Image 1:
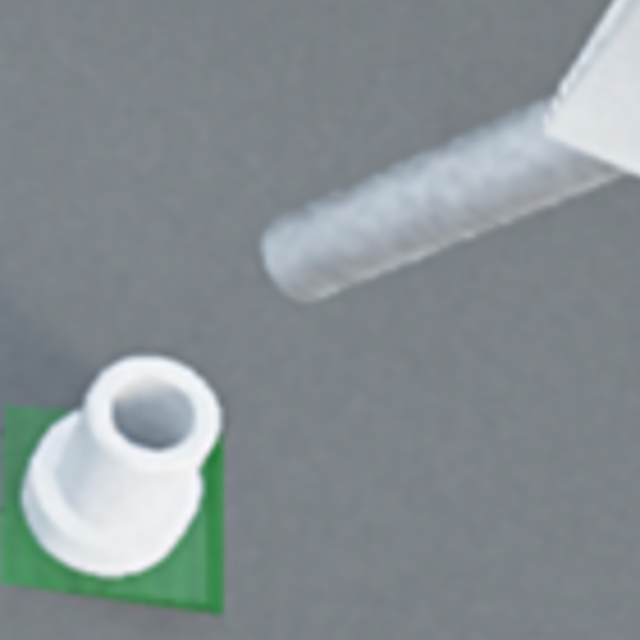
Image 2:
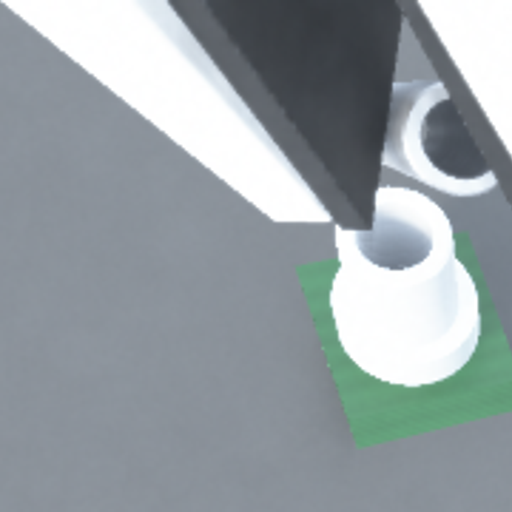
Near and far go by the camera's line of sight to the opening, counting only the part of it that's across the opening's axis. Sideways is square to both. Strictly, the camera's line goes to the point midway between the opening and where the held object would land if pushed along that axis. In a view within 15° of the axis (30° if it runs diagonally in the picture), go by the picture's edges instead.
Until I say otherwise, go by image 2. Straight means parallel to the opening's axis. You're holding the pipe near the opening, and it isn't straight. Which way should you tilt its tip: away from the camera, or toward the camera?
toward

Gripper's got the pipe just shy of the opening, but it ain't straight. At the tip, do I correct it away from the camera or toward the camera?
Toward

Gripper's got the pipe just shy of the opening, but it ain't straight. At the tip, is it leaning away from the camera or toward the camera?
Away

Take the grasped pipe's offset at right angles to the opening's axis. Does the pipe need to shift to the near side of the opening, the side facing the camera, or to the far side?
far

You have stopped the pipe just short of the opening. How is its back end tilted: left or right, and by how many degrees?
Right, 4.3°

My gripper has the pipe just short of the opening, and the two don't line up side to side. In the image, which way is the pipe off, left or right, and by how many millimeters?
Right, 1.8 mm

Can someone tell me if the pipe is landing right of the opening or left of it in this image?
It's landing right of it.
